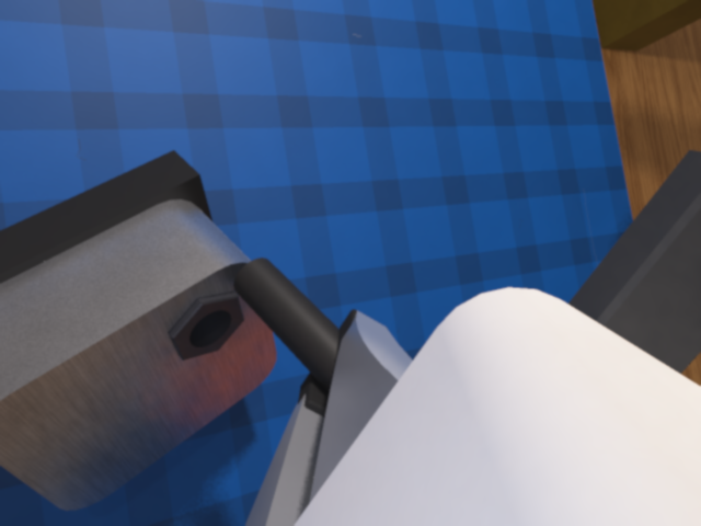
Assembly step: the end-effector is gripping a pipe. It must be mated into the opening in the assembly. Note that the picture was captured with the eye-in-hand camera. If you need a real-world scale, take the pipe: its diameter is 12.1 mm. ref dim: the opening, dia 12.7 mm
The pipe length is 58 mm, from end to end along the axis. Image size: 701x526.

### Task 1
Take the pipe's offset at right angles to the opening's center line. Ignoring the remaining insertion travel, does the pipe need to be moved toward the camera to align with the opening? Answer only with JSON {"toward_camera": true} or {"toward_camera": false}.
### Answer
{"toward_camera": false}
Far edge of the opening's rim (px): [220, 337]
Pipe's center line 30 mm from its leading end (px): [325, 350]
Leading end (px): [253, 276]

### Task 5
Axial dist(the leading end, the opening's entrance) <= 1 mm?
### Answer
Yes
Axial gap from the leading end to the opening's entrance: 0 mm
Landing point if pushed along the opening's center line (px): [252, 276]
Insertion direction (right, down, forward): [-0.66, -0.58, 0.48]

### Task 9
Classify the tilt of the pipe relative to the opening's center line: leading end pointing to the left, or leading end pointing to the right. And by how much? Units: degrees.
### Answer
0 degrees
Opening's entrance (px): [211, 329]
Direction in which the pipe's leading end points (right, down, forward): [-0.66, -0.58, 0.48]

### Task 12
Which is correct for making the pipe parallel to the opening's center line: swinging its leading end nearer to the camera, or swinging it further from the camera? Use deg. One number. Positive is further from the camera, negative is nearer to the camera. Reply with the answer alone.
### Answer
0

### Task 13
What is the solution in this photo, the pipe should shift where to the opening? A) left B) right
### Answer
A

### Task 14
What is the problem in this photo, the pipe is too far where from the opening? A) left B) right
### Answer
B
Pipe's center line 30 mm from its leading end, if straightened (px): [325, 350]
